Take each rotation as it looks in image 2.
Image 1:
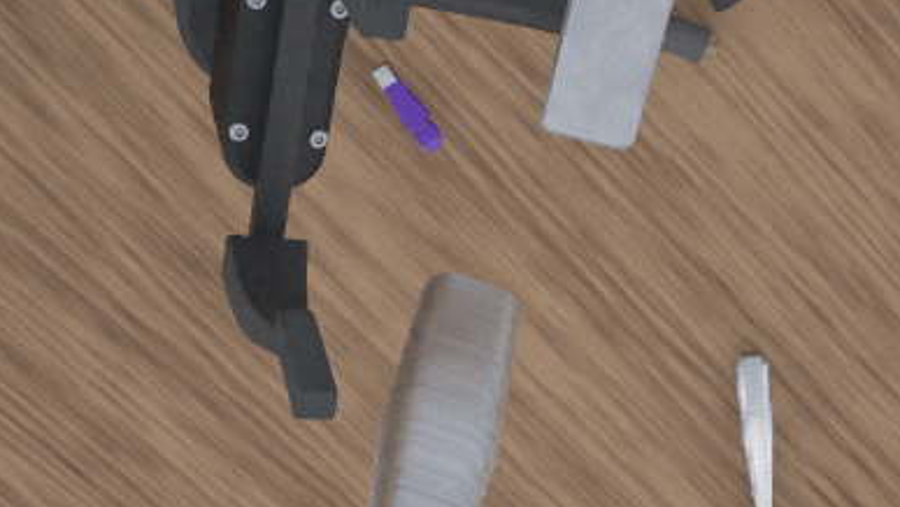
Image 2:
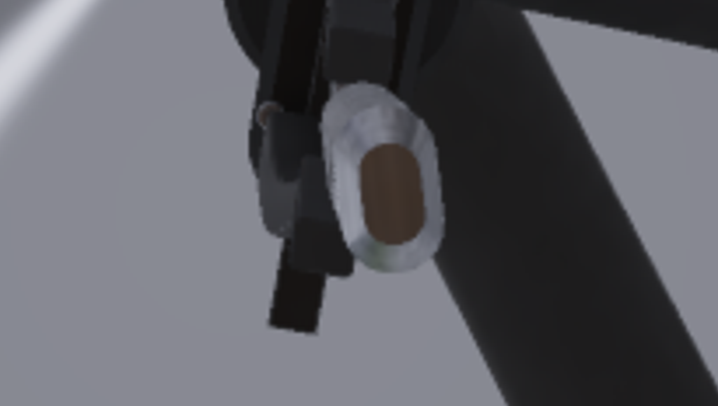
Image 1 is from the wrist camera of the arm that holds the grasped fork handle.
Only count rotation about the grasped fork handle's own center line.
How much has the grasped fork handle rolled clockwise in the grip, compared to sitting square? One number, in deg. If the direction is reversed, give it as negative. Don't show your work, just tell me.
-17
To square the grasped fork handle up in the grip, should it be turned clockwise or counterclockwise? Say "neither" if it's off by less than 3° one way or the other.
Clockwise
